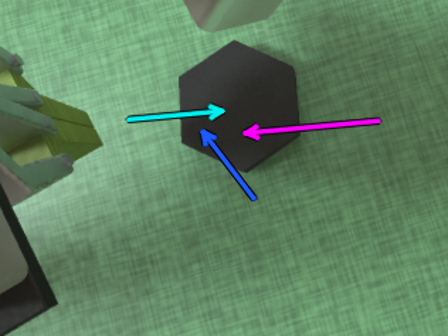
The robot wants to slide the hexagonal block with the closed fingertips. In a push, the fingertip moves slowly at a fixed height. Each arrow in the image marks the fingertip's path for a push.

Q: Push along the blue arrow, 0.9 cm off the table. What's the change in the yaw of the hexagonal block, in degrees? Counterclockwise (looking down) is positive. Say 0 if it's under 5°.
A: -35
